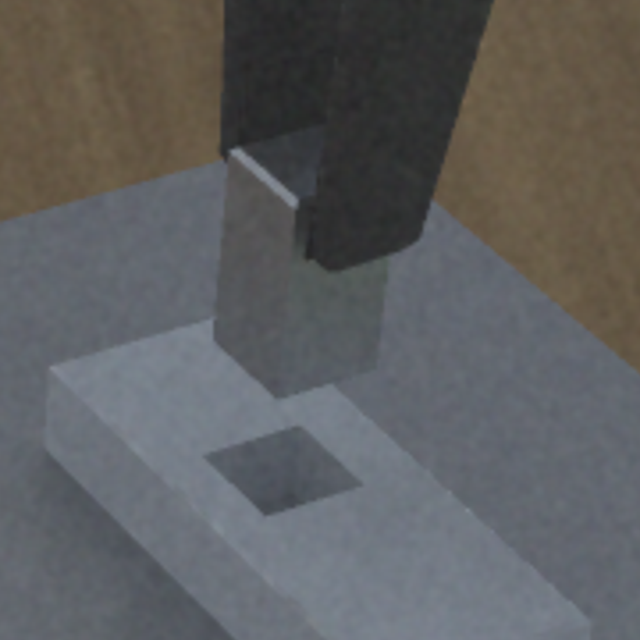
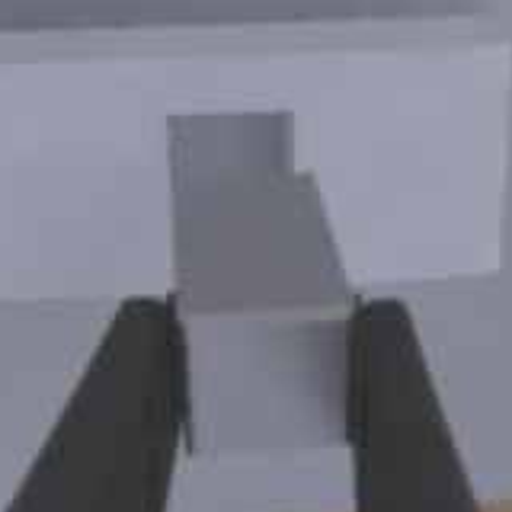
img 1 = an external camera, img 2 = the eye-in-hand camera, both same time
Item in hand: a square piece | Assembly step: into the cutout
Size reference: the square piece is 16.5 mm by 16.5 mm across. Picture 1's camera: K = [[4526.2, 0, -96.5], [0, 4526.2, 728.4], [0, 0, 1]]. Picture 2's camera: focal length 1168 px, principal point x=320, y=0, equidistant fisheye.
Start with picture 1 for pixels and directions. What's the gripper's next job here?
It's lined up and straight, so guide it straight in.
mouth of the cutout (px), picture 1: x=283, y=470
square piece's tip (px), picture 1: x=293, y=359
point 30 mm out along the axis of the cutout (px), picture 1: x=301, y=292
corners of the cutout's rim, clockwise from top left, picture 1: x=201, y=455, x=299, y=424, x=364, y=485, x=265, y=516
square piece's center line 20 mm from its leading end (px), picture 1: x=306, y=238
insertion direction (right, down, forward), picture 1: [-0.03, 0.78, 0.63]
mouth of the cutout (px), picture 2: x=232, y=171
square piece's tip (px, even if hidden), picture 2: x=242, y=234
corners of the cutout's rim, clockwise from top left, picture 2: x=166, y=115, x=294, y=110, x=294, y=223, x=172, y=229
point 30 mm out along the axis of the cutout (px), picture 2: x=249, y=281
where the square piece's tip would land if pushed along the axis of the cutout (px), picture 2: x=232, y=170
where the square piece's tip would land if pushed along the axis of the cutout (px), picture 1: x=282, y=470
